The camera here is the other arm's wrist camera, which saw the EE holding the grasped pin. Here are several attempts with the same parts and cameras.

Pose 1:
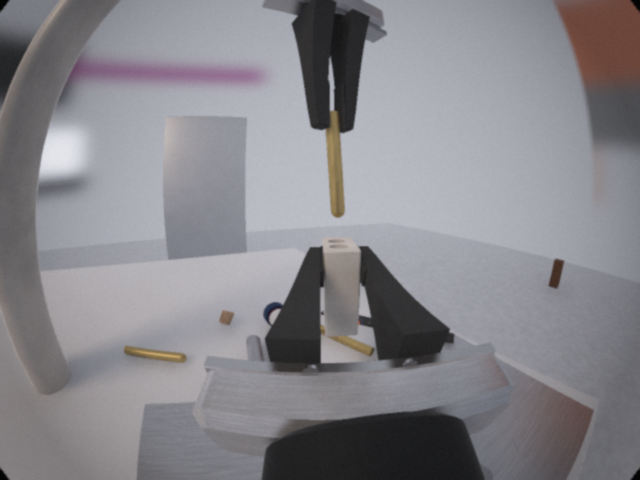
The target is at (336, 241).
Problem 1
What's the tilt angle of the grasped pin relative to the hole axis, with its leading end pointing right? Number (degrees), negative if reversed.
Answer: +3

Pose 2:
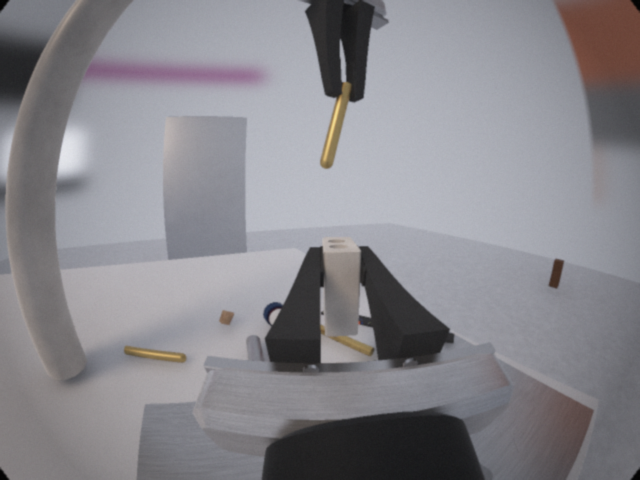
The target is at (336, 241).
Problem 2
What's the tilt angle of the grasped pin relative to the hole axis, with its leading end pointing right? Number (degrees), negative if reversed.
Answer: -14

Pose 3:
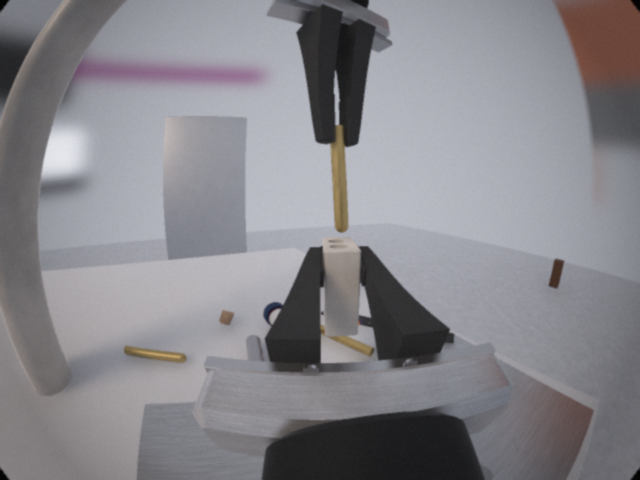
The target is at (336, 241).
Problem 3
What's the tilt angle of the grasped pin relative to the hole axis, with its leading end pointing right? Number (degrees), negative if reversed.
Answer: +2

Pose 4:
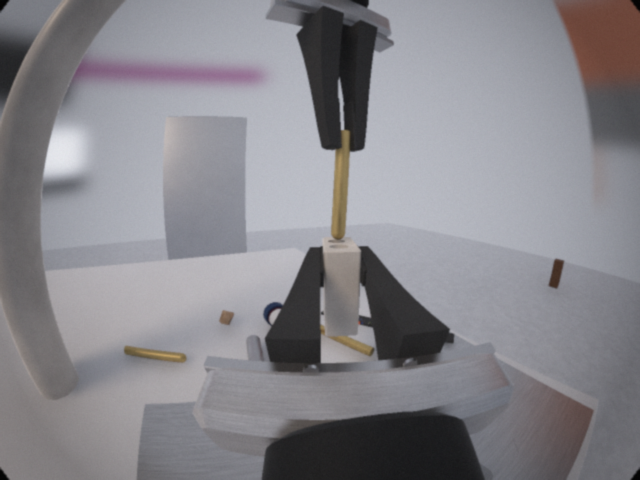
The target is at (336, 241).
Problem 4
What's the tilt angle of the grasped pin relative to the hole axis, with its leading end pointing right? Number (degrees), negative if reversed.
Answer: -4
